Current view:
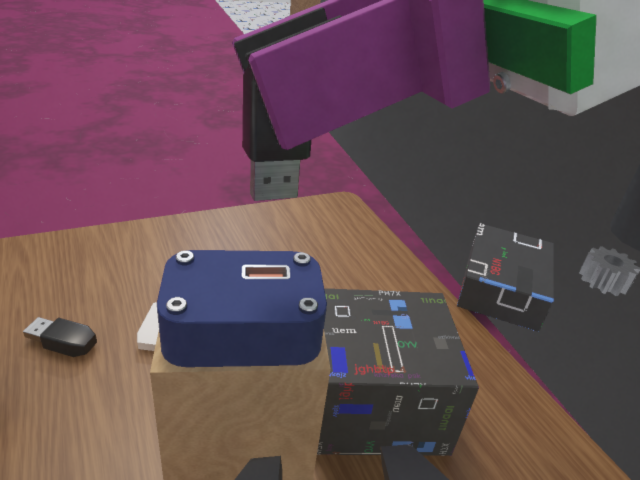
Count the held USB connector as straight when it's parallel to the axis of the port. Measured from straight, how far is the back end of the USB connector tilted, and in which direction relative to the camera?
3°, away from the camera
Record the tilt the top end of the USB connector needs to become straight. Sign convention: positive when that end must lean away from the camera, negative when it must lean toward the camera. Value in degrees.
-3°
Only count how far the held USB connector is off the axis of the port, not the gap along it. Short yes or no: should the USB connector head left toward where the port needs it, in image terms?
Yes
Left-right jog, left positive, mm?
1.0 mm
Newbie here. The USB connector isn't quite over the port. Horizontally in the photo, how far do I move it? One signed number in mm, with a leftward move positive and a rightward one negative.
+1.0 mm
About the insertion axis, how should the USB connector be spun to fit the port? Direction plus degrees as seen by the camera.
CW 13°
